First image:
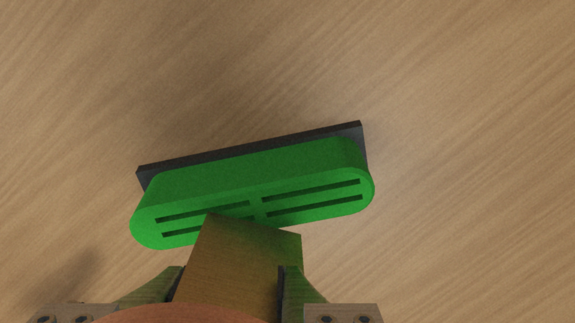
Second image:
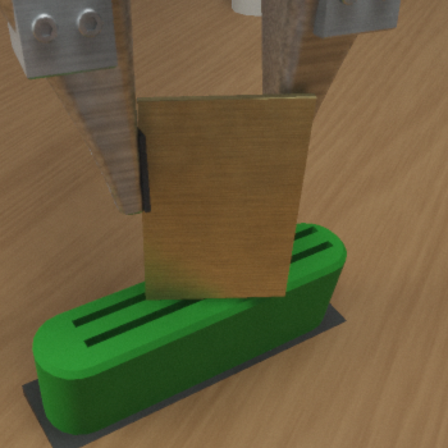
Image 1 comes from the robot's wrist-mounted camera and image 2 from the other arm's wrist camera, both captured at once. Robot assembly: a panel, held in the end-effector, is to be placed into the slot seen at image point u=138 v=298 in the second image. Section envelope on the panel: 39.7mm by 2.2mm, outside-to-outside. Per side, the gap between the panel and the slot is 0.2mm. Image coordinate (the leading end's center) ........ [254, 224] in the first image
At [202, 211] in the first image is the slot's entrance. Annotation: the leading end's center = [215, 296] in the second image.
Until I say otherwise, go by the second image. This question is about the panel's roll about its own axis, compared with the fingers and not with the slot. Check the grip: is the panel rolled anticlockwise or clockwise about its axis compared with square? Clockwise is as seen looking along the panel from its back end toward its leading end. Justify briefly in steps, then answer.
Across its leading end, its midline runs from [145, 298] to [284, 294]
Square in the fingers, that would run from [148, 310] to [278, 282]
So it's rolled about 16° clockwise
=> Clockwise

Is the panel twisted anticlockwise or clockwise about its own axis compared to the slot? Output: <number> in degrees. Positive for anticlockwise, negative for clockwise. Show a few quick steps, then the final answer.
Across its leading end, its midline runs from [145, 298] to [284, 294]
Matched to the slot, that would run from [154, 320] to [270, 273]
So it's rolled about 28° clockwise
=> -28

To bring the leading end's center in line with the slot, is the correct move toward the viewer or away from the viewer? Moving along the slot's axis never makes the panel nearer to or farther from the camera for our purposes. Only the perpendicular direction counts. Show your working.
The second image: leading end at [215, 296], slot at [138, 298]
The first image: leading end at [254, 224], slot at [202, 211]
Let g be the gap along the axis, d the offset away from the second image's camera, and s the offset to the right in the second image
s ≈ 21.8 mm
In the second image it looks 1.3 mm out along the axis: 0.66 g + 0.75 d - 0.07 s = 1.3
In the first image it looks -0.1 mm out along the axis: 0.6 g - 0.8 d + 0.05 s = -0.1
Solving: g = 1.4 mm, d = 2.5 mm
=> Toward

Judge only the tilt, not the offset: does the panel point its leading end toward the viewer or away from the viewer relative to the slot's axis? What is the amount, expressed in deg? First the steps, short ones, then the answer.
Leading end at [215, 296]
50 mm back along its center line: [224, 133]
If it were straight, that would be at [240, 148]
The difference has a component of 16.2 px away from the viewer
At about 2.56 px/mm, that's 16.2 / 2.56 = 6.3 mm
Its back end leans asin(6.3 / 50) = 7° that way, so its leading end points toward the viewer
=> Toward, 7°

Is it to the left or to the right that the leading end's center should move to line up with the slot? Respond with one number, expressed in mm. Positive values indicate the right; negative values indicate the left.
-21.8

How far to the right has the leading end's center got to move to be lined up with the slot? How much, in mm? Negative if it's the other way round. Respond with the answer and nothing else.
-21.8

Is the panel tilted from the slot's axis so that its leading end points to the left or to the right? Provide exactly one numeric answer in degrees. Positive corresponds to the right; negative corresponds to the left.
4
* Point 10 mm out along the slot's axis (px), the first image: [197, 227]
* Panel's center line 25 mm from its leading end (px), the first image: [249, 259]
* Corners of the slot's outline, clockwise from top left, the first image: [154, 218], [248, 199], [250, 205], [156, 223]
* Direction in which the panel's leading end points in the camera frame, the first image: [-0.01, -0.34, 0.94]
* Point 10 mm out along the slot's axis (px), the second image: [138, 274]
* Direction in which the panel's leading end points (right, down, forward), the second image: [0.01, 0.74, 0.67]
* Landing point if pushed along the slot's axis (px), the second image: [214, 299]
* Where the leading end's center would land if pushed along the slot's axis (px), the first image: [254, 222]

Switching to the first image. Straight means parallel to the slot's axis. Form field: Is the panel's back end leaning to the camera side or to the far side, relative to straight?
The back end leans 8° to the camera side.

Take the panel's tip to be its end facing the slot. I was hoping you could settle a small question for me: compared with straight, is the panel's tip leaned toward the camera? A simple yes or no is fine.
No

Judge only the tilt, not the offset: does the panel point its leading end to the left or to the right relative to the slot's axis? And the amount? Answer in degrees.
Right, 3°

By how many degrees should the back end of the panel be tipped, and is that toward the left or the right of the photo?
3°, toward the right.

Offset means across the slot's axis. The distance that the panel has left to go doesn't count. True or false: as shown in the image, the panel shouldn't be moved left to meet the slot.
False

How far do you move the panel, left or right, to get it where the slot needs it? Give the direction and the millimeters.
21.9 mm left

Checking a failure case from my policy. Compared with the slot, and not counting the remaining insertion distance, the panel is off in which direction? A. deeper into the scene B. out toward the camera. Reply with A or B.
A

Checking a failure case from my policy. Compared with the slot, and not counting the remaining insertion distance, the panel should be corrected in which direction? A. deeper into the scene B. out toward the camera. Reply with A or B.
B
